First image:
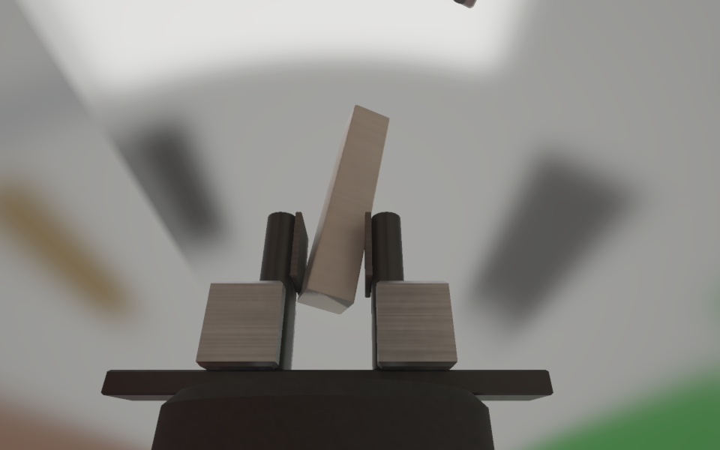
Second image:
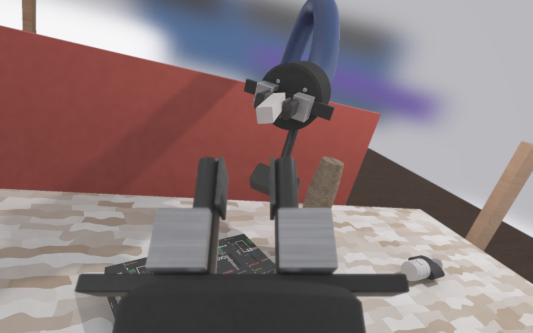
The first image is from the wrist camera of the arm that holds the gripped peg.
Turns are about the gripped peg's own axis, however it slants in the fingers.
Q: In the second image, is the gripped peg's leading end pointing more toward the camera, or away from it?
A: Toward
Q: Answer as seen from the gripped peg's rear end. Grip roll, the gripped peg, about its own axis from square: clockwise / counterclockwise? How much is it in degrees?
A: Clockwise, 20°
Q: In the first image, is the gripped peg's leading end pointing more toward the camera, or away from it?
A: Away
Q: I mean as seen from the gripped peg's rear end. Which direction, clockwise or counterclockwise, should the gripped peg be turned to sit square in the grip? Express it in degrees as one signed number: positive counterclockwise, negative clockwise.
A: +20
